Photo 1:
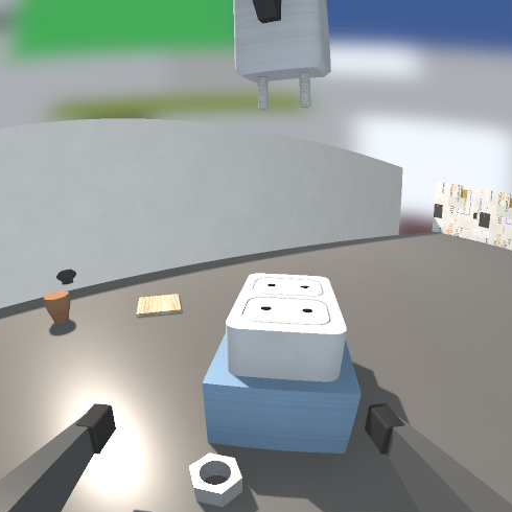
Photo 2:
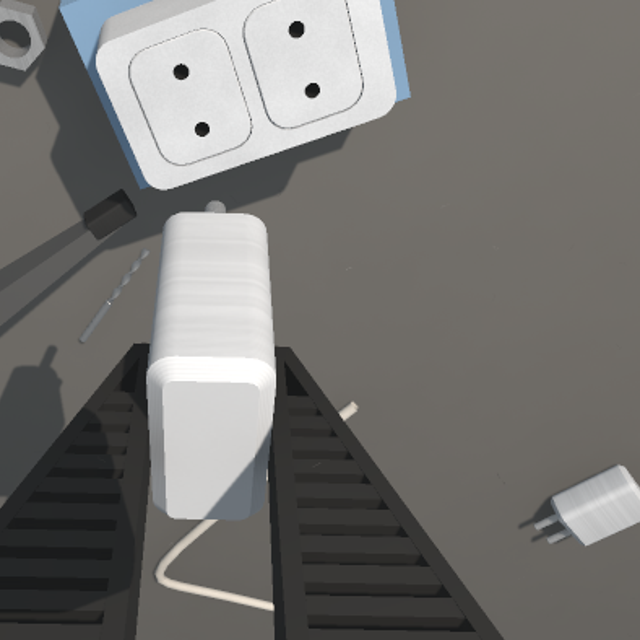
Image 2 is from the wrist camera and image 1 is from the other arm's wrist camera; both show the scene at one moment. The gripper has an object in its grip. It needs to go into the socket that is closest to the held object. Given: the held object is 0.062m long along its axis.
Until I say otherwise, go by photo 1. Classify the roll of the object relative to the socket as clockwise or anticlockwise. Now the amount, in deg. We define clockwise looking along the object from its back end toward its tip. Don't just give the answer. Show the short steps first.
Across its tip, its midline runs from (259, 109) to (310, 106)
Matched to the socket, that would run from (256, 108) to (311, 108)
So it's rolled about 20° clockwise
So: clockwise, 20°

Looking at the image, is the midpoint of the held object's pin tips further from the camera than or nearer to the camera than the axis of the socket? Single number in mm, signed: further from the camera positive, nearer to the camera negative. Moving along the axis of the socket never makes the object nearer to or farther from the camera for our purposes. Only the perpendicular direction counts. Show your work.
Photo 1: tip at (283, 108), socket at (286, 309)
Photo 2: tip at (214, 246), socket at (191, 101)
Let g be the gap along the axis, d the offset away from photo 1's camera, and s the offset to the right in photo 1
s ≈ -2.9 mm
In photo 1 it looks 84.6 mm out along the axis: 0.93 g + 0.37 d = 84.6
In photo 2 it looks 2.2 mm across the axis (right is positive): 0.96 d + 0.27 s = 2.2
Solving: g = 89.7 mm, d = 3.1 mm
So: 3.1

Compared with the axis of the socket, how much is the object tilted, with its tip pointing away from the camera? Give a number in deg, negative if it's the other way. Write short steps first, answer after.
Tip at (283, 108)
30 mm back along its center line: (282, 46)
If it were straight, that would be at (282, 48)
The difference has a component of 2.0 px nearer to the camera
At about 0.93 px/mm, that's 2.0 / 0.93 = 2.2 mm
Its back end leans asin(2.2 / 30) = 4° that way, so its tip points further from the camera
So: 4

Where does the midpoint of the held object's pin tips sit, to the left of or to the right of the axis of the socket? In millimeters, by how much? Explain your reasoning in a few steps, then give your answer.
Tip at (283, 108), socket at (286, 309)
Gap along the axis ≈ 89.7 mm
Pushed straight in, it lands at (280, 306)
Its miss has a component of 6.3 px to the left
Scale that way ≈ 2.16 px/mm
Offset = 6.3 / 2.16 = 2.9 mm
So: left, 2.9 mm
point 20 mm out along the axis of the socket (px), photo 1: (288, 266)
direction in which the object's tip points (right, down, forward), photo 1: [0.02, 0.89, 0.45]
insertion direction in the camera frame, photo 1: [0.01, 0.92, 0.38]
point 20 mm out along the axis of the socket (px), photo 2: (194, 129)
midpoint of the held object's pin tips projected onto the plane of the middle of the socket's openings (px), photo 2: (198, 89)
